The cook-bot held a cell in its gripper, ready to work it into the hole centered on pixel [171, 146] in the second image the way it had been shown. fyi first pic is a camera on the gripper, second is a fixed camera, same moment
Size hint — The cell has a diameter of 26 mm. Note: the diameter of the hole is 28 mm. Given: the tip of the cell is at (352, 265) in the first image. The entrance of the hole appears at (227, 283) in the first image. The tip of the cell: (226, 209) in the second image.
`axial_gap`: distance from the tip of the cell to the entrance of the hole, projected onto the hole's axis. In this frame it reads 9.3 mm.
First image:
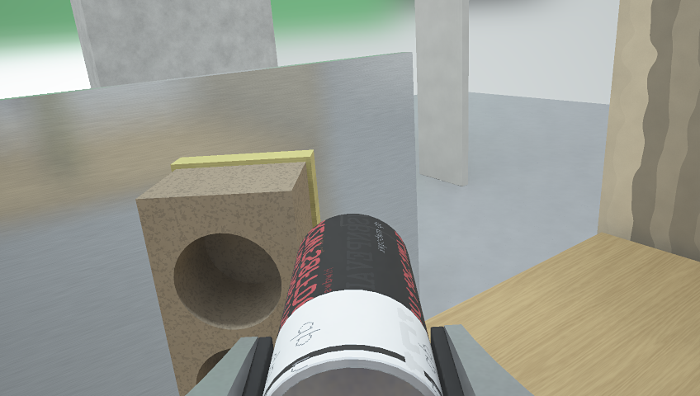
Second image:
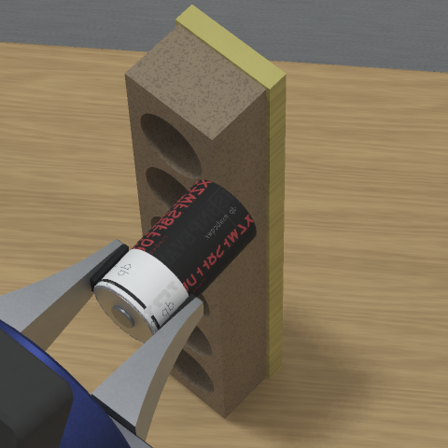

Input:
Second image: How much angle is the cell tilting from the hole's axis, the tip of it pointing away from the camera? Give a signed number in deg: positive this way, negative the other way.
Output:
1

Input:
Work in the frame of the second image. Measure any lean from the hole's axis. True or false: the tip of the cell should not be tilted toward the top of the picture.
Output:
True

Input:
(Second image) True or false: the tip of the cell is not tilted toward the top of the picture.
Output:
False

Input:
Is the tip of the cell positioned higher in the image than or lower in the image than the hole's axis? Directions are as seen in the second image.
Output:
Lower

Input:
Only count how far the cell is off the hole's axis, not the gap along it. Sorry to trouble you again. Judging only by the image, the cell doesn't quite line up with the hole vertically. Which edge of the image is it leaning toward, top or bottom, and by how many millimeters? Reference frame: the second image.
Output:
Bottom, 27.2 mm

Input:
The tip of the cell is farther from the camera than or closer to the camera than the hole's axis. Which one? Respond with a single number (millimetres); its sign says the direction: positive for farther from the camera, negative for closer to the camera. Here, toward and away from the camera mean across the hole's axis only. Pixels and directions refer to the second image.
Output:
-20.9

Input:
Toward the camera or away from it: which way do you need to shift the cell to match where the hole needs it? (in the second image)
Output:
Away
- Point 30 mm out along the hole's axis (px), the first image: (184, 358)
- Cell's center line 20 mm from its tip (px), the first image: (352, 314)
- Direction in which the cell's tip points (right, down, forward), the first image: [0.00, -0.32, 0.95]
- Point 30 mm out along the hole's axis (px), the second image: (108, 204)
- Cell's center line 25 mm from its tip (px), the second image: (175, 261)
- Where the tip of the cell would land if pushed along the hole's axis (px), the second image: (245, 190)
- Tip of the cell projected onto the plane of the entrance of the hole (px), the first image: (354, 248)
